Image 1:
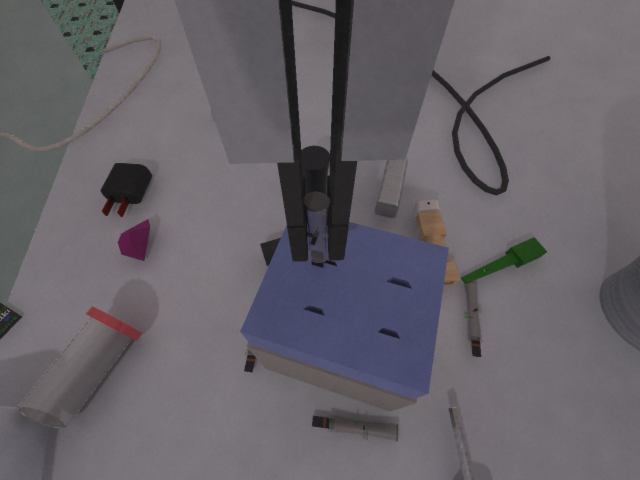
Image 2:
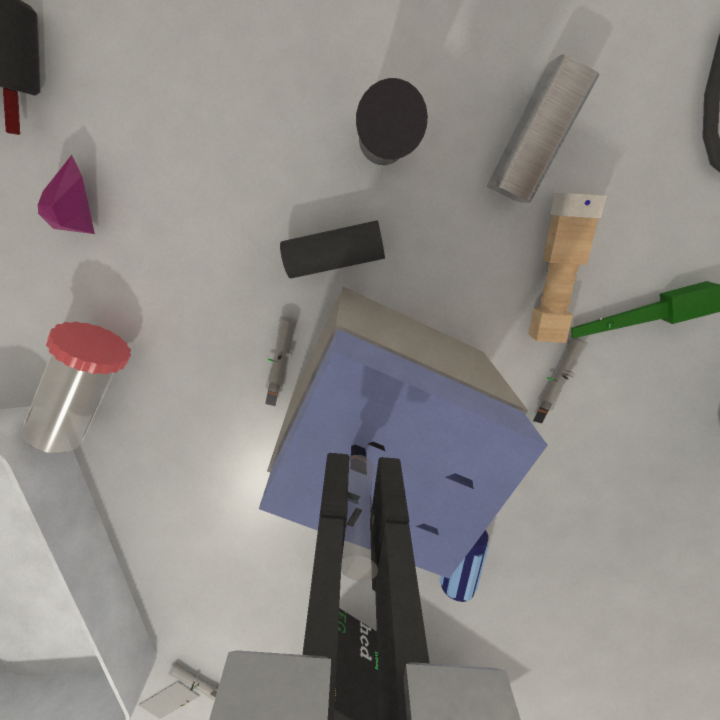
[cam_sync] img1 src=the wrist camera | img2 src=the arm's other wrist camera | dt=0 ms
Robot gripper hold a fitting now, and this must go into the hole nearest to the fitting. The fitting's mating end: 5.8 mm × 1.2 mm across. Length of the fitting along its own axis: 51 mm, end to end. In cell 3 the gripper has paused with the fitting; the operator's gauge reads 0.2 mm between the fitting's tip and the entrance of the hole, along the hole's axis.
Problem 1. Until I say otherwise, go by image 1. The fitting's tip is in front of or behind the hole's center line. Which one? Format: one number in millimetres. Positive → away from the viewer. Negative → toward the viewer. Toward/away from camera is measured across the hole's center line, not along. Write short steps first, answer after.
Image 1: tip at (317, 265), hole at (330, 262)
Image 2: tip at (359, 447), hole at (377, 445)
Let g be the gap along the axis, d the offset away from image 1's camera, and s the offset to the right in image 1
s ≈ -6.0 mm
In image 1 it looks -1.6 mm out along the axis: 0.44 g + 0.9 d + 0.04 s = -1.6
In image 2 it looks 0.3 mm out along the axis: 0.54 g - 0.82 d + 0.2 s = 0.3
Solving: g = 0.3 mm, d = -1.6 mm
Answer: -1.6
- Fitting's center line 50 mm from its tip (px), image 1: (316, 201)
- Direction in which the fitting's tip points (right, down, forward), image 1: [0.00, 0.50, 0.86]
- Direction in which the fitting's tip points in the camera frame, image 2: [0.00, -0.37, 0.93]
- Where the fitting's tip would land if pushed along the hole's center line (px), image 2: (359, 447)
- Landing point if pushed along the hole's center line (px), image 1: (317, 265)
